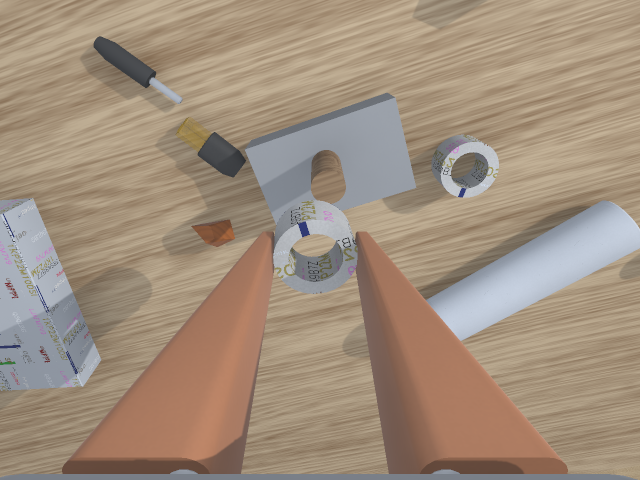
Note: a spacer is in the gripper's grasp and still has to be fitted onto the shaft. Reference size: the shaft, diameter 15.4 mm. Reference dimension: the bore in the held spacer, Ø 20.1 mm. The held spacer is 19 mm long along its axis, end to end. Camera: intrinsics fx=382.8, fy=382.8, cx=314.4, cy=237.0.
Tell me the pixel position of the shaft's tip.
[328, 187]
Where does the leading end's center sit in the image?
[313, 235]
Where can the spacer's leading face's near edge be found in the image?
[311, 200]
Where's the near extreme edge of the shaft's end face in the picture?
[327, 170]
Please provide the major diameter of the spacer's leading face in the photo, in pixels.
76 px
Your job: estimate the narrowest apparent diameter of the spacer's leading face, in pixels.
67 px
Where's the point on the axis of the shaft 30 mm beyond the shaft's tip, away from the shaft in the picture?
[330, 214]
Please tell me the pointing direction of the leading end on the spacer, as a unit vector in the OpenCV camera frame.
[-0.06, -0.45, 0.89]
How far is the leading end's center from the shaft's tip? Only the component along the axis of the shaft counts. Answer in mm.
18.8 mm
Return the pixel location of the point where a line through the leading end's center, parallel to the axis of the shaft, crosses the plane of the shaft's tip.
[313, 217]
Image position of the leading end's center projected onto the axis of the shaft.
[329, 203]
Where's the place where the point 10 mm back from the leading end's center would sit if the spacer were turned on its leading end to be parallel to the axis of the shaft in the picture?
[312, 246]
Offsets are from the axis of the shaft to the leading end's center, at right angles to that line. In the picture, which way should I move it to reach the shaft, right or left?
right
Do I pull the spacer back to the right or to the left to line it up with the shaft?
right
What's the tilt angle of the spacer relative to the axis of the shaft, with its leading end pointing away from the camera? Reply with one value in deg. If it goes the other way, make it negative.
-1
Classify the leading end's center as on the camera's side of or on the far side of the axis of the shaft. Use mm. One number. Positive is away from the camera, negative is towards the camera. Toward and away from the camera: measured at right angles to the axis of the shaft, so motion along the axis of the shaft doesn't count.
13.8
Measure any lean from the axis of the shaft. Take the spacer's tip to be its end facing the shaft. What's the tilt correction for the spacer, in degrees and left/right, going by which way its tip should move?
3° right
